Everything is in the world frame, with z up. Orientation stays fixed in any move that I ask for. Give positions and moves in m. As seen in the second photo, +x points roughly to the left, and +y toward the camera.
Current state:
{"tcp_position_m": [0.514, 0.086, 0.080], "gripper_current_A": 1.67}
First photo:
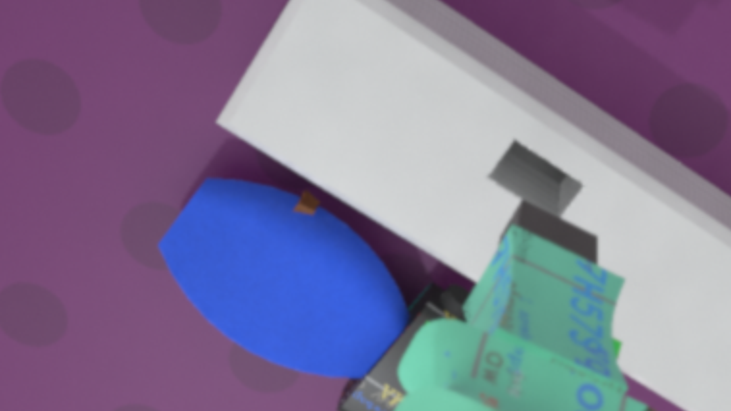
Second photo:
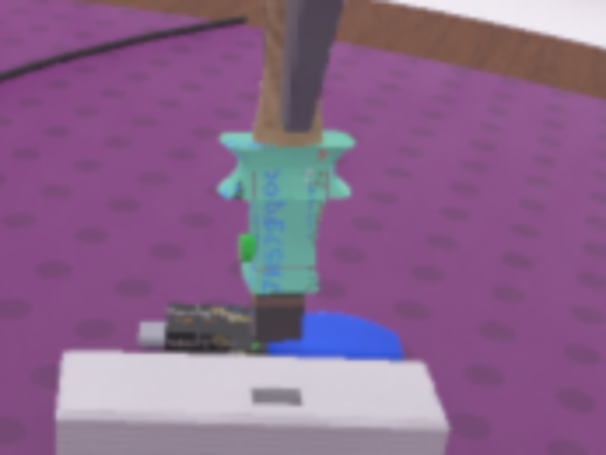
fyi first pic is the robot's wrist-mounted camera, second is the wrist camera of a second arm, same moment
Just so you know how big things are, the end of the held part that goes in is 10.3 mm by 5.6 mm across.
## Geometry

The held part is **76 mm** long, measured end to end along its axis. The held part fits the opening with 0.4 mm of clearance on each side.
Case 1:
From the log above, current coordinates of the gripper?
[0.514, 0.086, 0.080]
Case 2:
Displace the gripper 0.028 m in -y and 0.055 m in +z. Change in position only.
[0.000, -0.028, 0.055]
